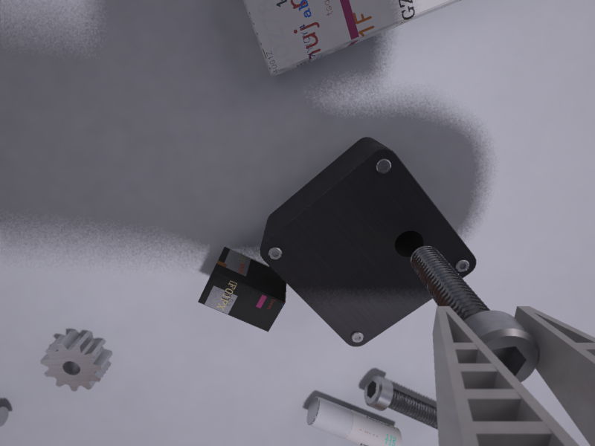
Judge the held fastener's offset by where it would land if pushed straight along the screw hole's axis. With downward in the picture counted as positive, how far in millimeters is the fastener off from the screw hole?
+1.5 mm

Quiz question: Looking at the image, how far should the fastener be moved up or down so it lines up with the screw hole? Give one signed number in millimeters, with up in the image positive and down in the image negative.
+1.5 mm

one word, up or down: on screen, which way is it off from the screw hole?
down

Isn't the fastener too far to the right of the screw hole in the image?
Yes
